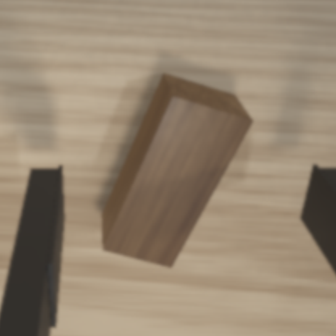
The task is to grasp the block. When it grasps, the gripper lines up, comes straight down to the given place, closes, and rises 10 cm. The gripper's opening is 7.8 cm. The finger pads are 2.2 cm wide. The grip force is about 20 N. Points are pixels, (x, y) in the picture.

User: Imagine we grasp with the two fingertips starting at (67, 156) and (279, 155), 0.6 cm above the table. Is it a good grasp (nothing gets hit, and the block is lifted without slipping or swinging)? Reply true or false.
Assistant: true
